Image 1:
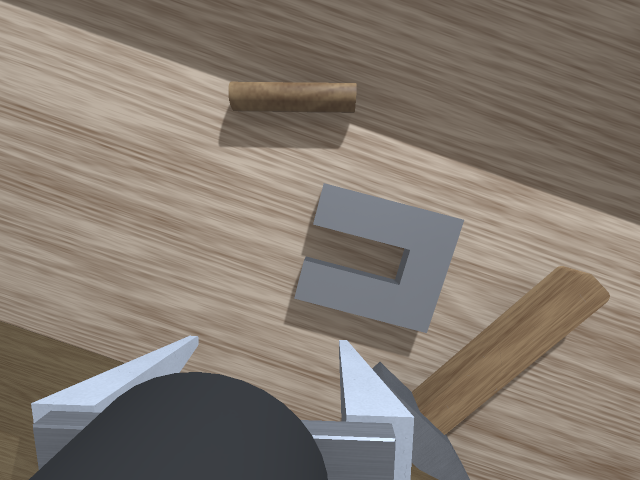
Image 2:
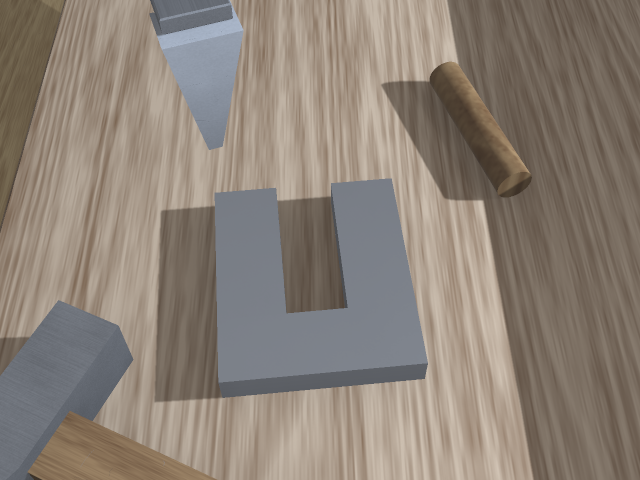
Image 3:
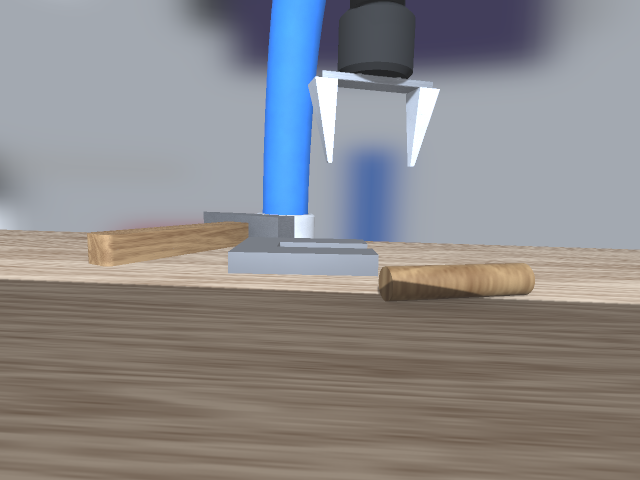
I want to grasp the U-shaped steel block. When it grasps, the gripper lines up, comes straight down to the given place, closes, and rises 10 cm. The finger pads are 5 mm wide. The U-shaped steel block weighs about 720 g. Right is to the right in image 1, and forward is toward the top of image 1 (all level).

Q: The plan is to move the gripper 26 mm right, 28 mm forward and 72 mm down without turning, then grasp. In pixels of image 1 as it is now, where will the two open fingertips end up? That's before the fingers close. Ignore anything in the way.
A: [275, 258] and [372, 260]

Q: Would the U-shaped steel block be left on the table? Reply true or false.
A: true

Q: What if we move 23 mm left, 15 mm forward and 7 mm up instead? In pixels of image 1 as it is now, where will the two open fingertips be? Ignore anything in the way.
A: [141, 316] and [289, 319]

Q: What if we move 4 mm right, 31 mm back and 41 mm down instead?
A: [235, 355] and [343, 358]

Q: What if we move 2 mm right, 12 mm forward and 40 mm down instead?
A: [228, 292] and [340, 294]

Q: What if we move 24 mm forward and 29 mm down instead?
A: [218, 278] and [337, 281]
